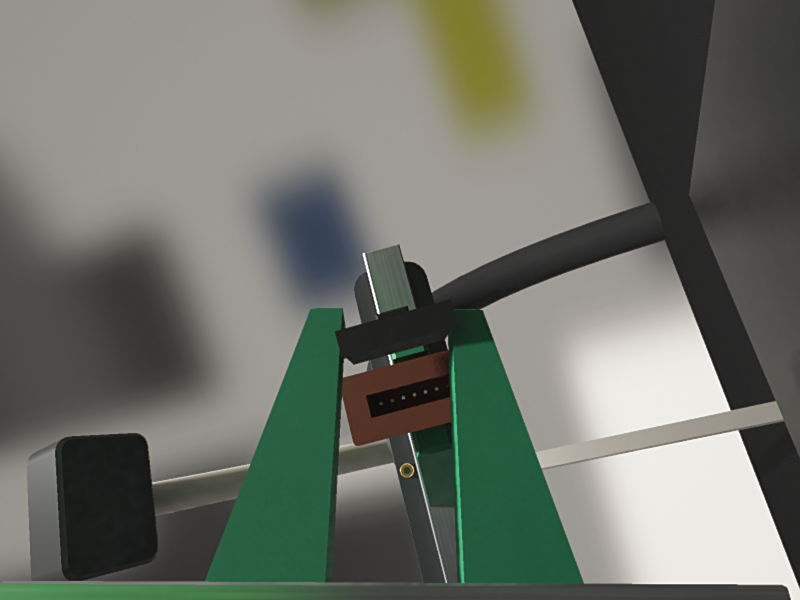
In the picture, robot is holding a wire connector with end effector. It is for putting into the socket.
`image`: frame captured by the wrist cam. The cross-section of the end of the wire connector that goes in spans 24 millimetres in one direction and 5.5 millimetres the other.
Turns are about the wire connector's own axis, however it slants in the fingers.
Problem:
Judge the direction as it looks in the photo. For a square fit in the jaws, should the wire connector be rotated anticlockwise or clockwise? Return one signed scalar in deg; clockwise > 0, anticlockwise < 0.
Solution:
16.1

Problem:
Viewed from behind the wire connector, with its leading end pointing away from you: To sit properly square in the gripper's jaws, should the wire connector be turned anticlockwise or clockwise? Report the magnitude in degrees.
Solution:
clockwise, 16.1°

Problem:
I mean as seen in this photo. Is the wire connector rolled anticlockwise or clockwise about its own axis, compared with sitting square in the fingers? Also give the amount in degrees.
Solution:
anticlockwise, 16.1°
